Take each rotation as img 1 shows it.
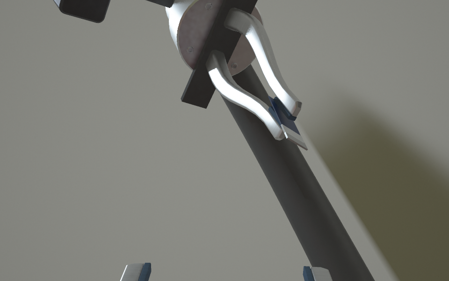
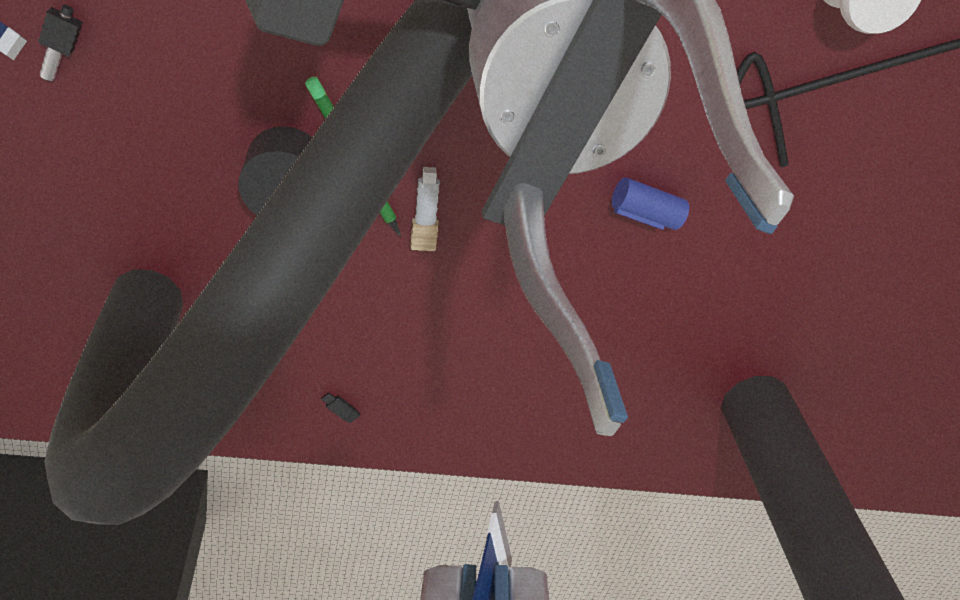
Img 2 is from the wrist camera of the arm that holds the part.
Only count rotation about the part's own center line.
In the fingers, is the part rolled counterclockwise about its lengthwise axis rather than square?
no
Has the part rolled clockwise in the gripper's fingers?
yes
